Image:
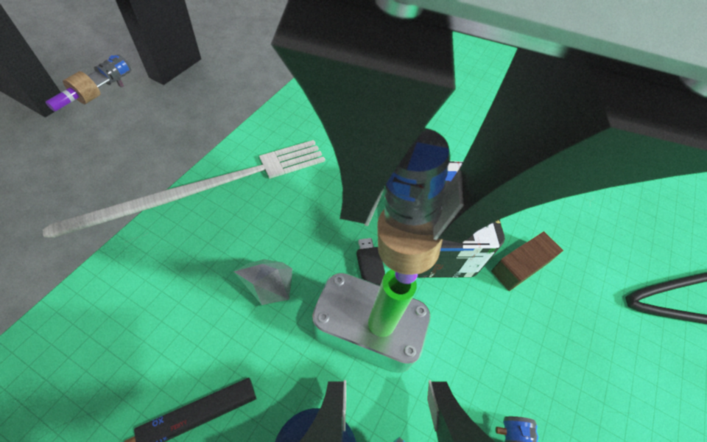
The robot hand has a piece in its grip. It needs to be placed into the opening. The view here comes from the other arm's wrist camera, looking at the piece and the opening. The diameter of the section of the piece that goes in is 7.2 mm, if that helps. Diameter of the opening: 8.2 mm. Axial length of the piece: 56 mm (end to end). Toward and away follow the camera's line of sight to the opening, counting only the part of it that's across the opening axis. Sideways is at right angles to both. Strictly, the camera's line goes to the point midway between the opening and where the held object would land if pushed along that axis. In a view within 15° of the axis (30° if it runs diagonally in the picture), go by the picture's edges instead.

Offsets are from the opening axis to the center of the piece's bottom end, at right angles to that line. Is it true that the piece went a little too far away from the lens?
No

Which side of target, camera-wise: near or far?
Near.

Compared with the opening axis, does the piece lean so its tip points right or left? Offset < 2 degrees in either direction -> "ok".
Right

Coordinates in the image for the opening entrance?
(399, 283)

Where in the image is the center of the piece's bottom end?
(406, 273)

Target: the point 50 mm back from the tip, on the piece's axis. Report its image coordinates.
(415, 168)

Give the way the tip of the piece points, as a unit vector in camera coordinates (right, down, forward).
[0.07, 0.56, 0.82]

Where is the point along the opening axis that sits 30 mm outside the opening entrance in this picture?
(419, 241)

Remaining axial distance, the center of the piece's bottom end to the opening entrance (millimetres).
12.7 mm

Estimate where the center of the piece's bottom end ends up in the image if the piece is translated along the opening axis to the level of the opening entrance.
(398, 289)
